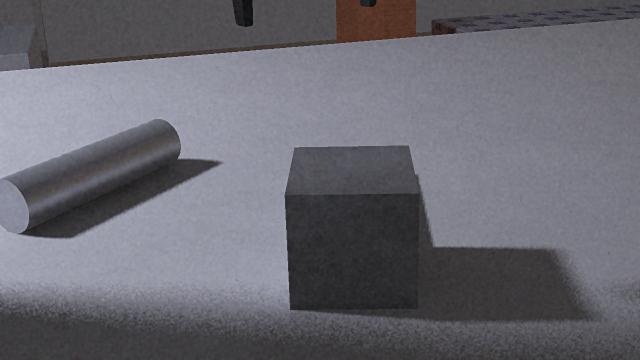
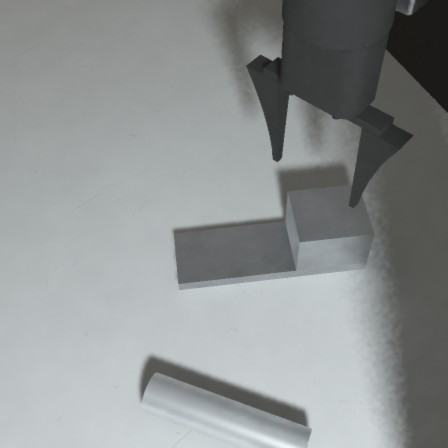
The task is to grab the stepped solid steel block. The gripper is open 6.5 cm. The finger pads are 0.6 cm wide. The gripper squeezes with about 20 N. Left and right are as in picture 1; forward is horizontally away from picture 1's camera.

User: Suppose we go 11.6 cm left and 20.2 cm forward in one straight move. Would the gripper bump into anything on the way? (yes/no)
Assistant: no
